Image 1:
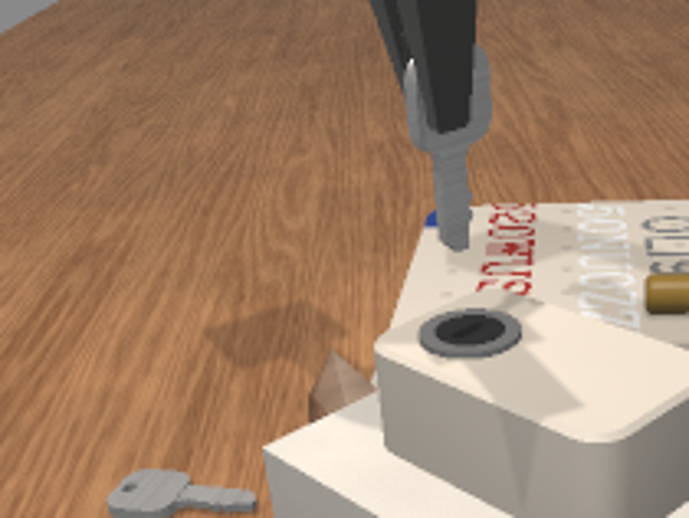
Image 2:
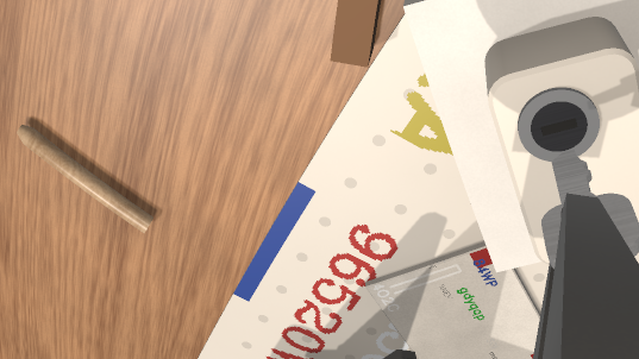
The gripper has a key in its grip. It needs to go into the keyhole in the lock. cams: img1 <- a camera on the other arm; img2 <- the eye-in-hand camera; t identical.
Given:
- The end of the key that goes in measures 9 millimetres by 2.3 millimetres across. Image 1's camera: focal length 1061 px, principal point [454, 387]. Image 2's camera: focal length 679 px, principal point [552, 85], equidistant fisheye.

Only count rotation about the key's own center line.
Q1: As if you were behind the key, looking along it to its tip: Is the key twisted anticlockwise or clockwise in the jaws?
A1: anticlockwise
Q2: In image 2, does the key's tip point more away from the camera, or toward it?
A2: away
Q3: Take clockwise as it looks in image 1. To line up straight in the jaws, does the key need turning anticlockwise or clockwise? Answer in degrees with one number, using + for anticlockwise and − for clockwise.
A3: -22
